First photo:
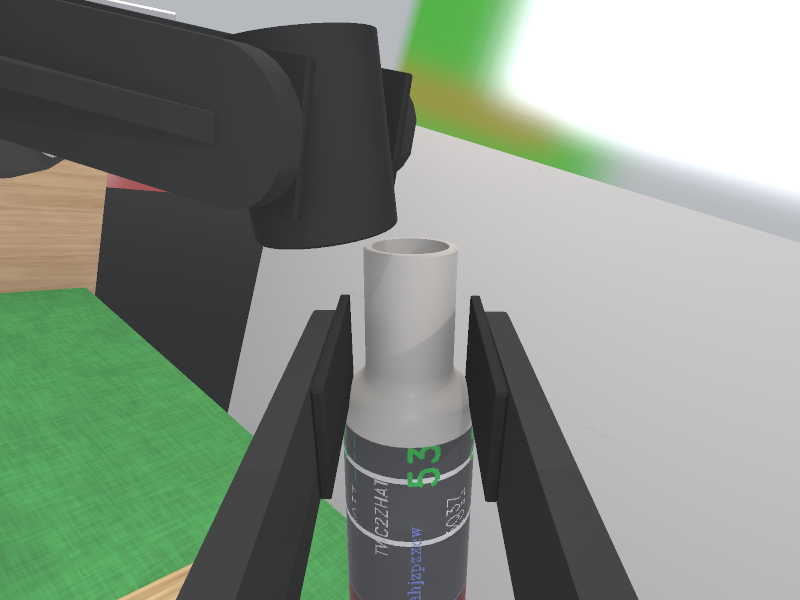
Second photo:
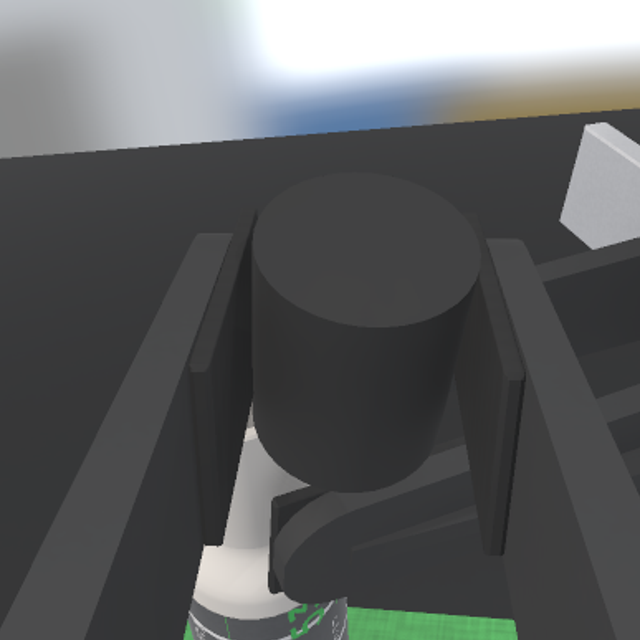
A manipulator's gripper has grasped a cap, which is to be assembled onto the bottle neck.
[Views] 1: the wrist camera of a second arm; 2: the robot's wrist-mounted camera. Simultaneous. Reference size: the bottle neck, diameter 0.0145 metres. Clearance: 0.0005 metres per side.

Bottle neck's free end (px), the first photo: [410, 245]
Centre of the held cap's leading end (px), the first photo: [327, 229]
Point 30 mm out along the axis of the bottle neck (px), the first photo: [412, 26]
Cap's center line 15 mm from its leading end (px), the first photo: [308, 111]
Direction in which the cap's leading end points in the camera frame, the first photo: [0.11, 0.93, 0.36]
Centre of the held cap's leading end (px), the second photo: [346, 409]
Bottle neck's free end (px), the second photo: [234, 388]
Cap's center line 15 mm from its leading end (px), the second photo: [358, 308]
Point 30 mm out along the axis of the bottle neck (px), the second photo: [197, 161]
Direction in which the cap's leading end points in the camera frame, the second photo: [-0.06, 0.76, 0.64]
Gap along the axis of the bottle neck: 3.9 mm
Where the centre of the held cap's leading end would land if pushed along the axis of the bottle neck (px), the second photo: [347, 434]
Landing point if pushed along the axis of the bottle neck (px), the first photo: [328, 257]
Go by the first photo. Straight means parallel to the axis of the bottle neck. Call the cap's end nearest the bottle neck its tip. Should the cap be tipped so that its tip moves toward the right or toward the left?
Its tip should move toward the left.
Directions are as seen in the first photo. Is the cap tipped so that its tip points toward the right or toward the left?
Its tip points toward the right.
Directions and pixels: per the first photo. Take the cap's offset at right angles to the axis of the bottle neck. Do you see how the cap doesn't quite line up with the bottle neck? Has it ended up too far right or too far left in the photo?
It's ended up too far left.
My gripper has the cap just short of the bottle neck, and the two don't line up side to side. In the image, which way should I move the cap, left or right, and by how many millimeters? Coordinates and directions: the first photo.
Right, 11.8 mm
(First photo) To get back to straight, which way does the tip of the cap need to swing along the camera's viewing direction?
Toward the camera
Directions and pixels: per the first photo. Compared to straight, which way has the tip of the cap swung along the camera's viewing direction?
Away from the camera
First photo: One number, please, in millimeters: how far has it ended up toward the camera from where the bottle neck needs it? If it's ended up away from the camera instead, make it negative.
+7.8 mm
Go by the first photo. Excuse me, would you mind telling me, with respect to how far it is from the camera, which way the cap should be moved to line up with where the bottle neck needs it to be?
Farther from the camera
